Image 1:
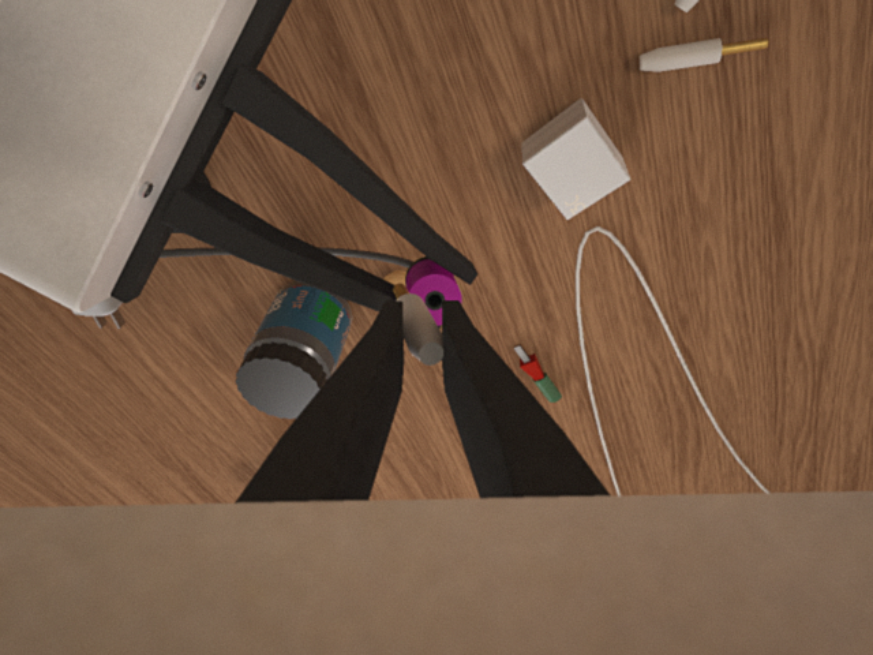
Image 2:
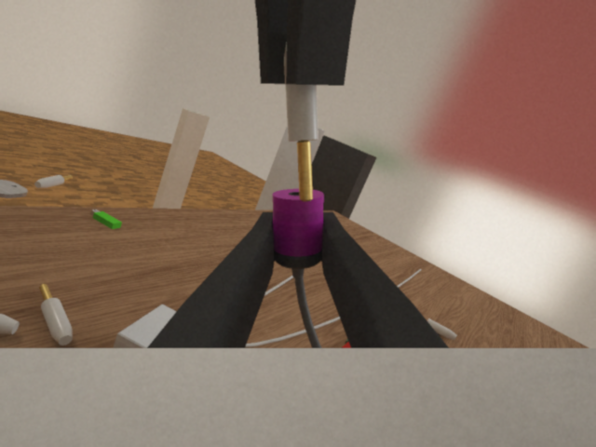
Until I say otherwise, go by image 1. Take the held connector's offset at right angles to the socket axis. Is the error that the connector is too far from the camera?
No

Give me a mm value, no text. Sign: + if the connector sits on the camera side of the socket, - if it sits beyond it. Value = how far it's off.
6.1

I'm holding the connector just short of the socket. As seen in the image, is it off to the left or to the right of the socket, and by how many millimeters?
To the left, 10.1 mm

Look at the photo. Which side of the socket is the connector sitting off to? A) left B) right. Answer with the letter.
A

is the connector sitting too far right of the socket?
no

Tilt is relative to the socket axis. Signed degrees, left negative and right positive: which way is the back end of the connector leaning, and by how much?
+7°

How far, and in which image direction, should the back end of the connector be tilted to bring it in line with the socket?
7° to the left

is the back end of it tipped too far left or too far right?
right

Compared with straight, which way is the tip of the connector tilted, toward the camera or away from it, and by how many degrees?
Toward the camera, 2°

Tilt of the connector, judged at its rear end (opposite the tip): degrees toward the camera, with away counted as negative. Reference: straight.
-2°

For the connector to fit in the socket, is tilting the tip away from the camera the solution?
Yes
